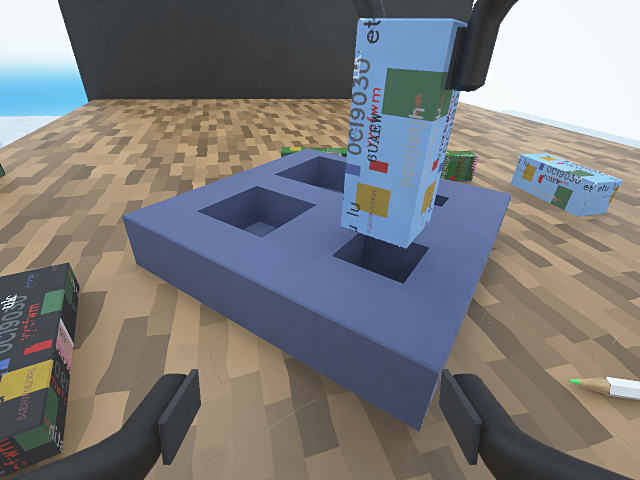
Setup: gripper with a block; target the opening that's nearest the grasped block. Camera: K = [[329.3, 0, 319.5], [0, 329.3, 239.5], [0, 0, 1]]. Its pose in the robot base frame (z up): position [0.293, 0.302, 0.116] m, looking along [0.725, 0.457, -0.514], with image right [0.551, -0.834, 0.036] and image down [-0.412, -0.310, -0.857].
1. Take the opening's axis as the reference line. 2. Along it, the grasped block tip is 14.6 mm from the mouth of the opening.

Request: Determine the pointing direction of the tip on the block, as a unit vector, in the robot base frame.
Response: [-0.01, 0.00, -1.00]
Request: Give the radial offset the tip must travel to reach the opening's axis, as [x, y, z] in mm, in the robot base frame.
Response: [0.0, 0.0, 0.0]
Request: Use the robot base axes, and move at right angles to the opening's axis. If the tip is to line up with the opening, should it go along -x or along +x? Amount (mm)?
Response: 0.0 mm
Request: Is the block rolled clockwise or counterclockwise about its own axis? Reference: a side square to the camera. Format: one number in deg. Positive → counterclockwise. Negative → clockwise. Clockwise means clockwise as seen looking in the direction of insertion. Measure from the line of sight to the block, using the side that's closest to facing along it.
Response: -19
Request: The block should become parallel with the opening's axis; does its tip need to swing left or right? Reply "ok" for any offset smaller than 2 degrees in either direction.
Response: ok
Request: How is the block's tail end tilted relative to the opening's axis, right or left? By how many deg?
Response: 0 degrees
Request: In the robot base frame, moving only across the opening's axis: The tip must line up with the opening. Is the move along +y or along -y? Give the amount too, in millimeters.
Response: 0.0 mm
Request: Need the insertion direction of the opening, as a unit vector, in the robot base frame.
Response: [0.00, 0.00, -1.00]
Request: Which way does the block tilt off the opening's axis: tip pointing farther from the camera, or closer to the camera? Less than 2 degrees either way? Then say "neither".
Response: neither
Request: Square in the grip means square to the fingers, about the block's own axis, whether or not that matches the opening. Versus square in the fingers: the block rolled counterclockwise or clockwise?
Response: counterclockwise
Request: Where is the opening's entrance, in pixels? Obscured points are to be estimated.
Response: x=382, y=251
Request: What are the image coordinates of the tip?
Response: x=386, y=224
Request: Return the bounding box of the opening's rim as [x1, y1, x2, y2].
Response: [331, 226, 429, 283]
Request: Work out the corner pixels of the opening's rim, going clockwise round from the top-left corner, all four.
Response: x=331, y=255, x=365, y=226, x=429, y=247, x=403, y=283
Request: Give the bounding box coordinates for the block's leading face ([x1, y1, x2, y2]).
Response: [342, 205, 428, 248]
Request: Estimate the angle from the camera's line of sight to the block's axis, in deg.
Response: 63 degrees
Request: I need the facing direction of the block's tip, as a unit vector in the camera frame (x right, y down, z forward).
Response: [-0.04, 0.86, 0.51]
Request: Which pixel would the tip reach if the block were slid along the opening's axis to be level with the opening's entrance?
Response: x=382, y=251
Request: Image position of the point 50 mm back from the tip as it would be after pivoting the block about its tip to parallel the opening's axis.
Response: x=405, y=105
